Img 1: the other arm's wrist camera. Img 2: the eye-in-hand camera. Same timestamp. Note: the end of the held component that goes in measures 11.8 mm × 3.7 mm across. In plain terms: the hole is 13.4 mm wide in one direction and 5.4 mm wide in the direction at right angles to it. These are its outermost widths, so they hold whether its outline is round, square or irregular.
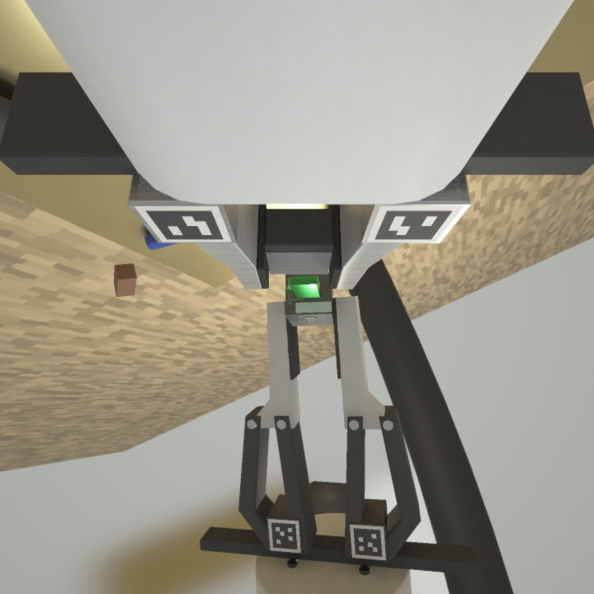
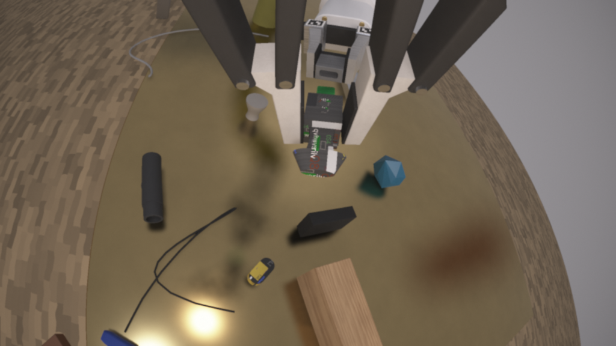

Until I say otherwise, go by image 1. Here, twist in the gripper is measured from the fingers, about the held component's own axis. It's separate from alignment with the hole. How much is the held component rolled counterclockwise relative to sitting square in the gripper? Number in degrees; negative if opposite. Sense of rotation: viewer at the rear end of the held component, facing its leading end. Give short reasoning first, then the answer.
Across its leading end, its midline runs from (289, 281) to (317, 279)
Square in the fingers, that would run from (289, 280) to (317, 279)
So it's rolled about 0°
Final answer: 0
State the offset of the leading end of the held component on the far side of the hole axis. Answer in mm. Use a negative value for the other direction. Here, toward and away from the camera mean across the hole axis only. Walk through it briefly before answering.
Image 1: leading end at (303, 280), hole at (299, 258)
Image 2: leading end at (326, 88), hole at (328, 74)
Let g be the gap along the axis, d the offset away from image 1's camera, and s the offset to the right in image 1
s ≈ 1.7 mm
In image 1 it looks 8.5 mm out along the axis: 0.38 g - 0.92 d + 0.01 s = 8.5
In image 2 it looks 9.6 mm out along the axis: 0.55 g + 0.82 d - 0.17 s = 9.6
Solving: g = 19.6 mm, d = -1.1 mm
Final answer: -1.1
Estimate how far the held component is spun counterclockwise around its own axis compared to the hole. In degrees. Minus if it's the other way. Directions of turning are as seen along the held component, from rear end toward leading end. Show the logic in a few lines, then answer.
Across its leading end, its midline runs from (289, 281) to (317, 279)
Matched to the hole, that would run from (289, 281) to (317, 279)
So it's rolled about 0°
Final answer: 0
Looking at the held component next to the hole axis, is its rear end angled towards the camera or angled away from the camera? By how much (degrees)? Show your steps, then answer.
Leading end at (303, 280)
50 mm back along its center line: (314, 311)
If it were straight, that would be at (302, 312)
The difference has a component of 0.9 px away from the camera
At about 1.87 px/mm, that's 0.9 / 1.87 = 0.5 mm
Its rear end leans asin(0.5 / 50) = 1° that way, so its leading end points towards the camera
Final answer: away, 1°
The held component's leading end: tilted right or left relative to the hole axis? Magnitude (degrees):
left, 7°
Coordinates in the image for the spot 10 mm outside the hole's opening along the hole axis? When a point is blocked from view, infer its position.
(299, 269)
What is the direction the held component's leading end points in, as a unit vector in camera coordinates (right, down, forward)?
[-0.13, -0.28, -0.95]
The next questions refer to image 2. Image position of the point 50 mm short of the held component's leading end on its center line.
(320, 145)
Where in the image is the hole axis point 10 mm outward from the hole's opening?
(326, 81)
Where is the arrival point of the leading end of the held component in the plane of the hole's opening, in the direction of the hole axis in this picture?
(331, 73)
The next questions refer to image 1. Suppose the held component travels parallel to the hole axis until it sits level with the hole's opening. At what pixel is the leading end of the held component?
(303, 261)
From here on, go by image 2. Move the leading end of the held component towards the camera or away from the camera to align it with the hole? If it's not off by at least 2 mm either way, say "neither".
neither
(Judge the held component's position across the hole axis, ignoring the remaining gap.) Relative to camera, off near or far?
Near
